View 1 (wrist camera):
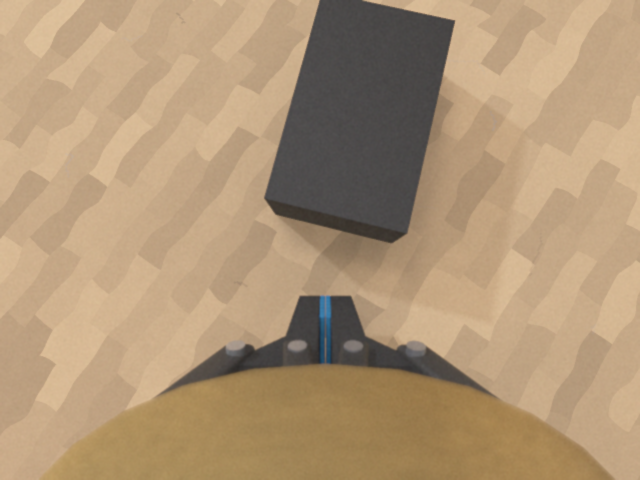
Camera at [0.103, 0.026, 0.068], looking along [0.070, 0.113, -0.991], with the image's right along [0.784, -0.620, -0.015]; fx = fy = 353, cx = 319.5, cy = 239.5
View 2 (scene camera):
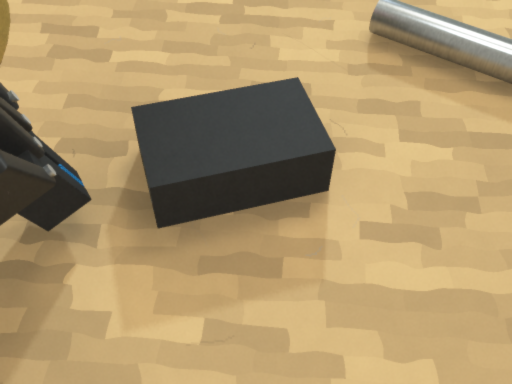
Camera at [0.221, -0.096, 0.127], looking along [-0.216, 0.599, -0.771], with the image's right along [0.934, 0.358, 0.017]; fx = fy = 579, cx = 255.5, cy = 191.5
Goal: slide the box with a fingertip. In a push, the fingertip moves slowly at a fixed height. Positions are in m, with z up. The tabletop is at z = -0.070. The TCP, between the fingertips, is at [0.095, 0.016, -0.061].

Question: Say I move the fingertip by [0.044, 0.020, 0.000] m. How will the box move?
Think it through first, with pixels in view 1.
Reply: The push goes from [325, 323] to [384, 205].
In view 1, it goes mostly up.
The center of mass is at [358, 124]. Projected to the push's height, it's at [357, 129].
The push's line passes right of the center of mass.
Pushing up, right of the center of mass, turns it counterclockwise.
Answer: It slides, and turns counterclockwise by about 15° (seen from above).
